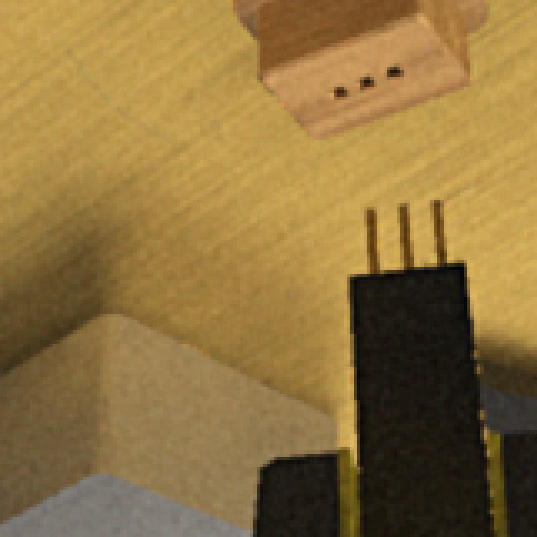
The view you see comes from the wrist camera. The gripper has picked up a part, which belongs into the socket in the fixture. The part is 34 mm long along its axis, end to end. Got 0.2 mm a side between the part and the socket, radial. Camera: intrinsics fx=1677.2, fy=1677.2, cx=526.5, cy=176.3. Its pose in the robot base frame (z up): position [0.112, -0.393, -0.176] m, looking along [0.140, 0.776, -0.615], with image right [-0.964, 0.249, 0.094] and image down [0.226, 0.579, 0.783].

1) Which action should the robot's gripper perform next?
Tilt the part's back end 3° away from the viewer, pivoting on its tip. Roll it 21° anticlockwise, as seen from its back end. Move the part 2 mm to the left and 1 mm away from the viewer. Then guide it straight in.
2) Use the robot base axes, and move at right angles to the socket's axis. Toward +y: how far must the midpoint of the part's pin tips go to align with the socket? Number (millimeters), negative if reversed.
0
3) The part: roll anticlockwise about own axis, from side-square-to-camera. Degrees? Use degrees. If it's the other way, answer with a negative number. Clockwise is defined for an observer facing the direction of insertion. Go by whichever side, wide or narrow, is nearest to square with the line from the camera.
4
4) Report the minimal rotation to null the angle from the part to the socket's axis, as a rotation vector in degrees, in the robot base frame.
[-2, 1, 0]
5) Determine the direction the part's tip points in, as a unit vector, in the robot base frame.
[0.03, 0.04, -1.00]
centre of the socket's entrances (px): (366, 83)
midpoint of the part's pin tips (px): (403, 207)
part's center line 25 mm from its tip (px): (426, 493)
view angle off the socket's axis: 48°
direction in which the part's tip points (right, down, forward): [-0.11, -0.75, 0.65]
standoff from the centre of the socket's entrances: 14 mm
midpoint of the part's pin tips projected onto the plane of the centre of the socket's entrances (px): (395, 72)
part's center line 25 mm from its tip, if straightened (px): (421, 502)
